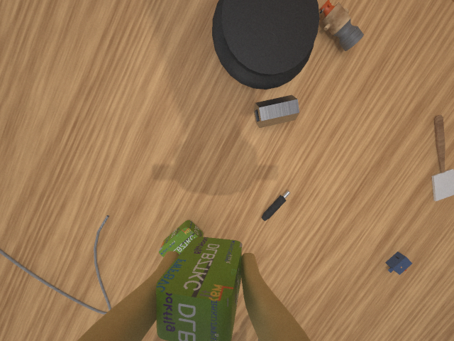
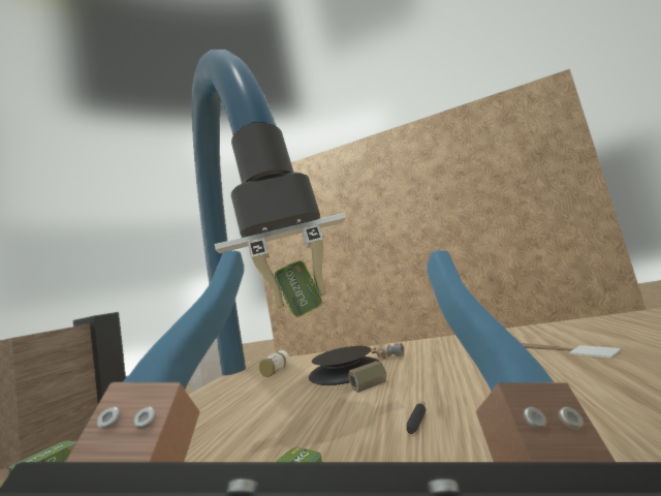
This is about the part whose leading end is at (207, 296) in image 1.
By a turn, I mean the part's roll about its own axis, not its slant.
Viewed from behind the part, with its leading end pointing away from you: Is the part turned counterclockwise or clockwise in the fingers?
Clockwise

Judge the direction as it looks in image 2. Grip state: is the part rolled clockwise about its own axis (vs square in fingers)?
No

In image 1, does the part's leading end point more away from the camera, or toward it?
Away

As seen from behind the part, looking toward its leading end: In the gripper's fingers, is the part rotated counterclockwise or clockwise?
Clockwise

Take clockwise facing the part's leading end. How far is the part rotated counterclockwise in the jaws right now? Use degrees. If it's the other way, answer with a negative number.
10.6
